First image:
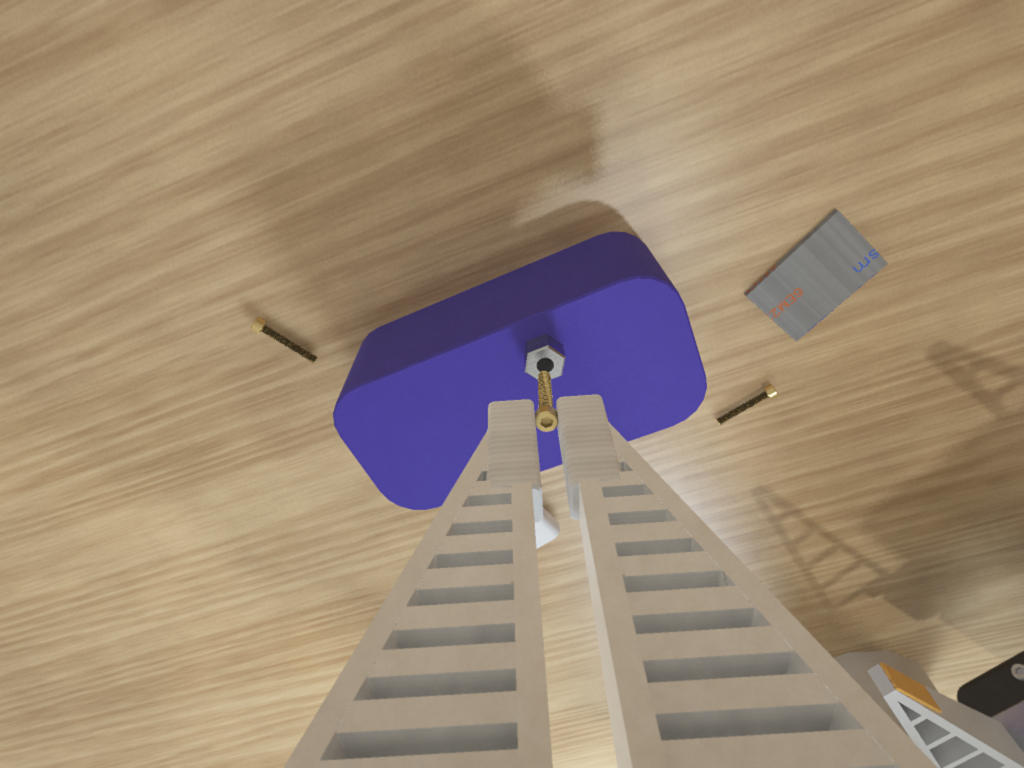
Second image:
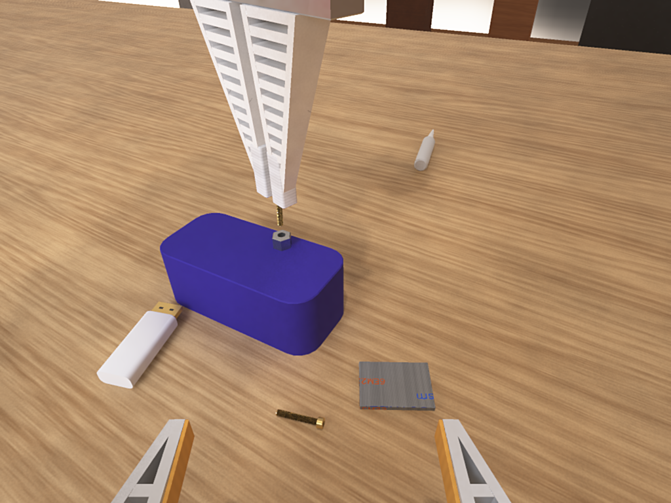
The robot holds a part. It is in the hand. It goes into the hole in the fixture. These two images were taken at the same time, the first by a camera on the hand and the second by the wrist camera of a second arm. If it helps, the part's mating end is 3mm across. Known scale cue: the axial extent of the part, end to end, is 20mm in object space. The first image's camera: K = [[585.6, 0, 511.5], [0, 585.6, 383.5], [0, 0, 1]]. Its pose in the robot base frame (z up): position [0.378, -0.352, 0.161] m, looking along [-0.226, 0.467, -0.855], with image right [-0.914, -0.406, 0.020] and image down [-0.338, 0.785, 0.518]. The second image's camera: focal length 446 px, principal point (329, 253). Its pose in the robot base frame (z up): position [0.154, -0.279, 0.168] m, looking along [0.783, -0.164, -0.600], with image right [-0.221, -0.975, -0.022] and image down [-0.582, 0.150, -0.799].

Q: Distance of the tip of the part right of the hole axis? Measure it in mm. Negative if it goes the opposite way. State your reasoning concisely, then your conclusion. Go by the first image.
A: Tip at (544, 376), hole at (545, 365)
Gap along the axis ≈ 5.5 mm
Pushed straight in, it lands at (542, 364)
Its miss has a component of 2.4 px left
Scale that way ≈ 4.28 px/mm
Offset = 2.4 / 4.28 = 0.6 mm
Answer: -0.6
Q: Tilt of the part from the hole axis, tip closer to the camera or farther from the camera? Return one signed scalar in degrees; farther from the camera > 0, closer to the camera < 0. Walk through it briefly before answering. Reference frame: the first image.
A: Tip at (544, 376)
20 mm back along its center line: (546, 421)
If it were straight, that would be at (551, 427)
The difference has a component of 7.0 px closer to the camera
At about 4.16 px/mm, that's 7.0 / 4.16 = 1.7 mm
Its back end leans asin(1.7 / 20) = 5° that way, so its tip points farther from the camera
Answer: 5
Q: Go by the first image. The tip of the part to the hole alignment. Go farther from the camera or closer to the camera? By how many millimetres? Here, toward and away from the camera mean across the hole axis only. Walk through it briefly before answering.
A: The first image: tip at (544, 376), hole at (545, 365)
The second image: tip at (280, 225), hole at (281, 234)
Let g be the gap along the axis, d the offset away from the first image's camera, and s the offset to the right in the first image
s ≈ -0.6 mm
In the first image it looks 2.4 mm out along the axis: 0.5 g + 0.87 d = 2.4
In the second image it looks 4.9 mm out along the axis: 0.83 g - 0.34 d - 0.45 s = 4.9
Solving: g = 5.4 mm, d = -0.4 mm
Answer: farther, 0.4 mm
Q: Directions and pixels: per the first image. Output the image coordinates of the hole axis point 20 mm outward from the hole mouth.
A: (551, 413)
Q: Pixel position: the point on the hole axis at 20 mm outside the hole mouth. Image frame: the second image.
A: (277, 200)
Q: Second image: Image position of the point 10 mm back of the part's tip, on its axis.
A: (279, 207)
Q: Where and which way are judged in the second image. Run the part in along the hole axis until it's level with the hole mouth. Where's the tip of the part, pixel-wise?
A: (281, 234)
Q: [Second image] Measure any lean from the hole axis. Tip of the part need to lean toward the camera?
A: No
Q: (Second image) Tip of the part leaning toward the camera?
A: Yes
